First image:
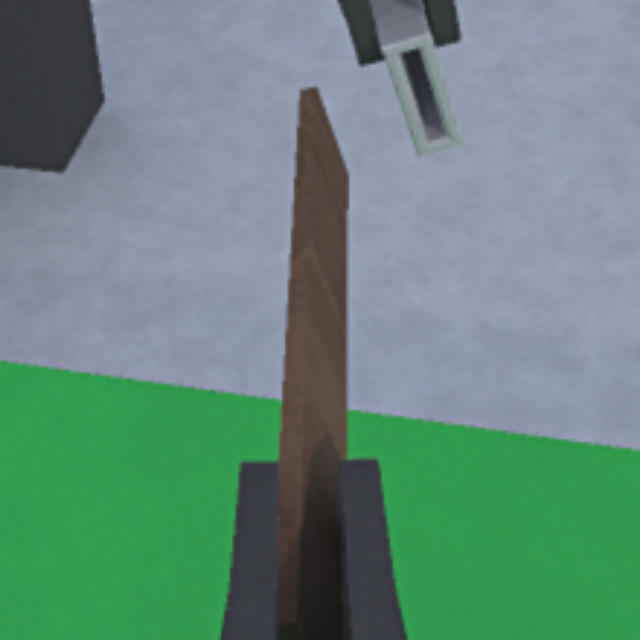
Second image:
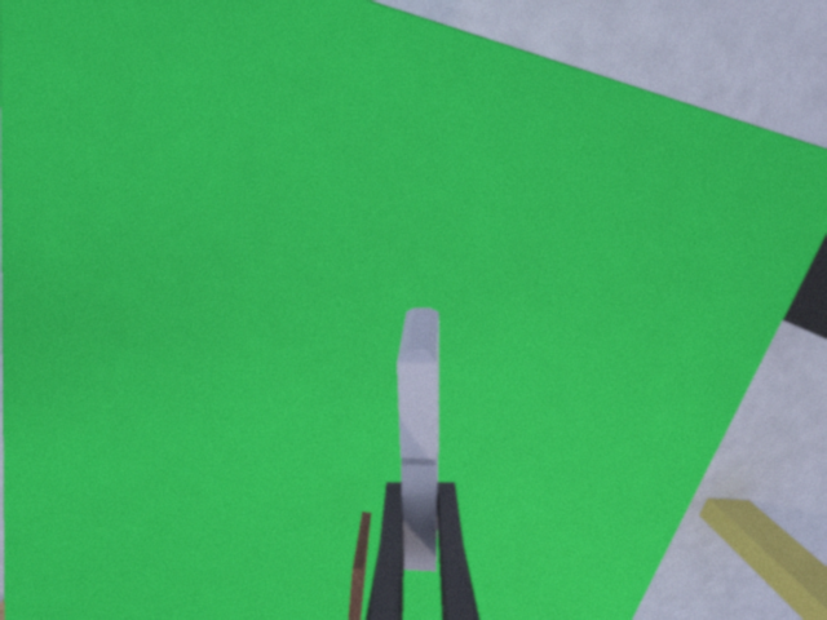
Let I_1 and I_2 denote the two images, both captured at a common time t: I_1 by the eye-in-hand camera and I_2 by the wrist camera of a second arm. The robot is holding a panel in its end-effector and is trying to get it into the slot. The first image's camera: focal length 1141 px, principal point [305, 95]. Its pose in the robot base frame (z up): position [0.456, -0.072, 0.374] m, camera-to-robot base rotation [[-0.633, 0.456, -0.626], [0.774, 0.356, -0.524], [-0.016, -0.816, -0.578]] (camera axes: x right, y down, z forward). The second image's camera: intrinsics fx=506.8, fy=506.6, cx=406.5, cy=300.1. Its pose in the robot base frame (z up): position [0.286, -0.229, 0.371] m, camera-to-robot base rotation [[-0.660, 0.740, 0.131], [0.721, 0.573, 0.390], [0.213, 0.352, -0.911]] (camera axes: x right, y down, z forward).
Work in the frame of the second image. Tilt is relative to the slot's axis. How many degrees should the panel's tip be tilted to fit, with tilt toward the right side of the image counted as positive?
-7°
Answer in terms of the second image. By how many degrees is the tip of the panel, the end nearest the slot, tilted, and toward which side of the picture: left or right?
7° to the right
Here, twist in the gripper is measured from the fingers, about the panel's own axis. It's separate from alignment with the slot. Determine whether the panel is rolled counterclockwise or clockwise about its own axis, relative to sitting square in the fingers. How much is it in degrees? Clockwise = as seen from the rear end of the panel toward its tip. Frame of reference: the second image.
Counterclockwise, 15 degrees
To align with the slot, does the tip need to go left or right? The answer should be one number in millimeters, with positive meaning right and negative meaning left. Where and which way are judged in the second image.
15
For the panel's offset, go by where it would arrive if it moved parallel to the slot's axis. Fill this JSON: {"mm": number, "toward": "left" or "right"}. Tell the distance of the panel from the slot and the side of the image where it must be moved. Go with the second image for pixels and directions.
{"mm": 15, "toward": "right"}
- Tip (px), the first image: [324, 131]
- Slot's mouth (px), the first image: [424, 99]
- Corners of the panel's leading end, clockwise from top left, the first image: [299, 88], [317, 85], [348, 171], [331, 175]
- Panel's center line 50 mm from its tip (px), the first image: [316, 431]
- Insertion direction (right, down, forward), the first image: [-0.09, -0.61, 0.79]
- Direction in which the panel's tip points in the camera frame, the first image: [0.03, -0.63, 0.77]
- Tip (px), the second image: [362, 538]
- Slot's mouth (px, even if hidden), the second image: [422, 532]
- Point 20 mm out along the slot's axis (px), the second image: [423, 587]
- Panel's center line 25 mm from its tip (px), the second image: [356, 604]
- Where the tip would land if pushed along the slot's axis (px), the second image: [362, 533]
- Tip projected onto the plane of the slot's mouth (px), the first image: [323, 124]
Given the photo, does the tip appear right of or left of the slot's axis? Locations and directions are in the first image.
Left
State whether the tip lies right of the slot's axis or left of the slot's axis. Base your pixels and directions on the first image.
Left
